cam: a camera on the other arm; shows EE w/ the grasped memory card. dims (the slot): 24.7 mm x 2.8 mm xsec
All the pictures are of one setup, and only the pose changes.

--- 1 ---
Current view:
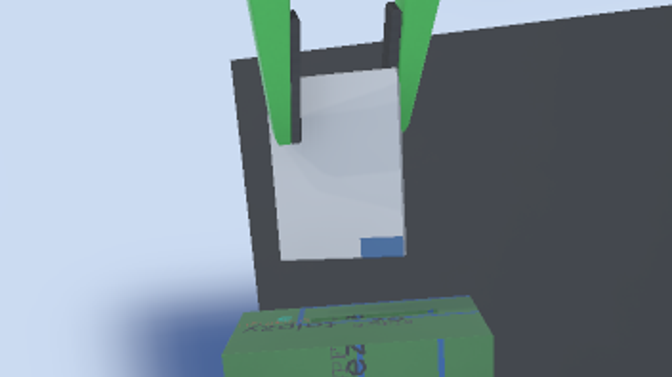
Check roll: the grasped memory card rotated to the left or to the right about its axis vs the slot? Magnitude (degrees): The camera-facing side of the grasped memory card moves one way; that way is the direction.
left, 15°
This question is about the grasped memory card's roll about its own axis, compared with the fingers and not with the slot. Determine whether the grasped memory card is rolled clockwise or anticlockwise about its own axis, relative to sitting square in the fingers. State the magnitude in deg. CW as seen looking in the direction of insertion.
clockwise, 29°
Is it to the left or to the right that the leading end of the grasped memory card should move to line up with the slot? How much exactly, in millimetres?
right, 5 mm
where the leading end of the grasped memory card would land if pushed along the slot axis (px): [347, 318]

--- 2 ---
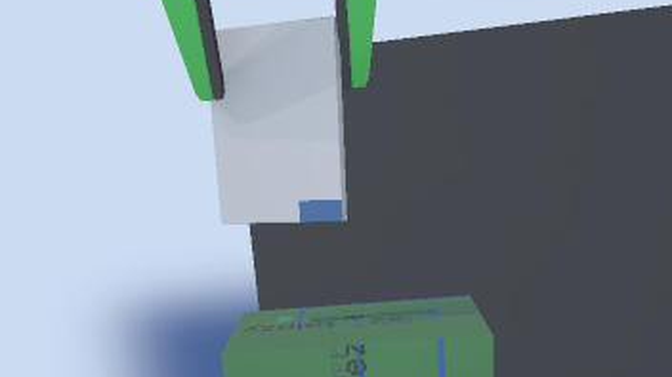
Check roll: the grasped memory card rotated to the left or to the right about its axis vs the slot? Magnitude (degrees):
left, 21°
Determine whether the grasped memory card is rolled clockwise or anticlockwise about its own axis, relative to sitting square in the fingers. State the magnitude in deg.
clockwise, 21°
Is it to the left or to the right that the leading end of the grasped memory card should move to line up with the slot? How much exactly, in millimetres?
right, 16 mm
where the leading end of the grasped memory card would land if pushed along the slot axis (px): [293, 330]

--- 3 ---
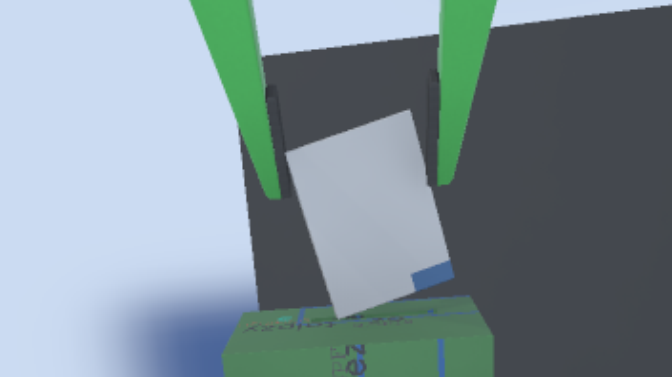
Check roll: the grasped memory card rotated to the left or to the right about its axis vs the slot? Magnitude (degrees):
right, 12°
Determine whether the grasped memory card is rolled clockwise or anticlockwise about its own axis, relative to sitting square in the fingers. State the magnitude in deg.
anticlockwise, 12°
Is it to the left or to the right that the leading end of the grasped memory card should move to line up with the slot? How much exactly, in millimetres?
left, 4 mm
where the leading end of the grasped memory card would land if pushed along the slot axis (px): [396, 312]

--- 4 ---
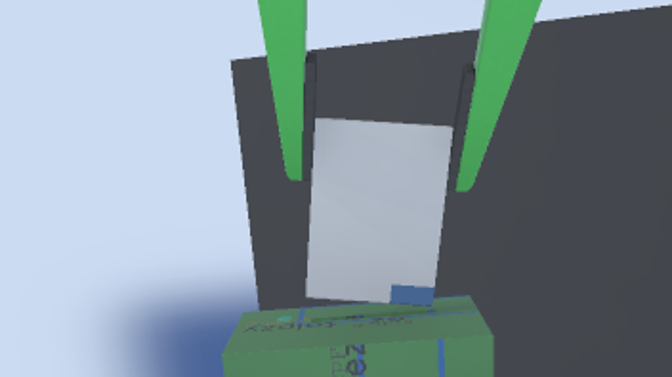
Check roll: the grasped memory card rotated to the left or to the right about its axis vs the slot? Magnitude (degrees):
left, 1°
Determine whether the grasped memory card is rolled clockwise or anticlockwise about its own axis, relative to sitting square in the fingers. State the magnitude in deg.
0°
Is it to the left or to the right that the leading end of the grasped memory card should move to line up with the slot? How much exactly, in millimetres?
right, 1 mm
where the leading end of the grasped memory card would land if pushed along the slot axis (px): [370, 318]

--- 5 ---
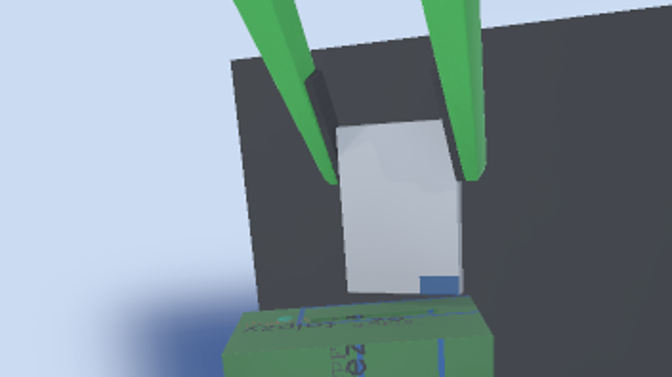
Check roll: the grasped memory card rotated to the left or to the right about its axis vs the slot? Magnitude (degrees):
left, 26°
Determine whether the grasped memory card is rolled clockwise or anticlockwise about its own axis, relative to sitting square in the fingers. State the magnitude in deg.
anticlockwise, 6°
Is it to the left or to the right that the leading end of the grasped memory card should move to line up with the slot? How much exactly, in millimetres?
left, 6 mm
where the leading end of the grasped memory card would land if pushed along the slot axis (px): [404, 305]

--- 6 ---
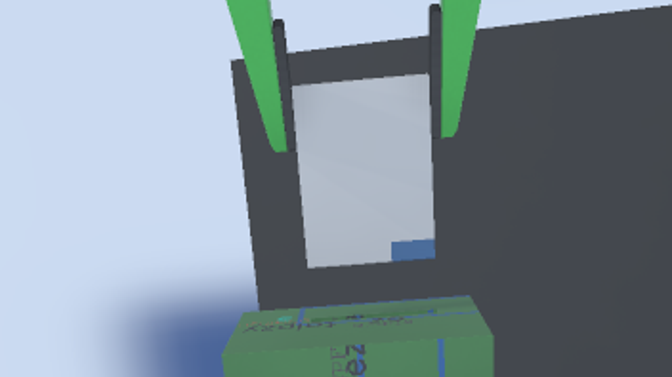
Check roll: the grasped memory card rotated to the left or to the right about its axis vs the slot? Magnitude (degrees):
0°
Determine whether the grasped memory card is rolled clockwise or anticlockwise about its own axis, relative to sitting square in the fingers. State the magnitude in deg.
0°
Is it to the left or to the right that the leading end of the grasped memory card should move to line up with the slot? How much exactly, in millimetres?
0 mm
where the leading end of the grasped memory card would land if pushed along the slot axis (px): [374, 315]
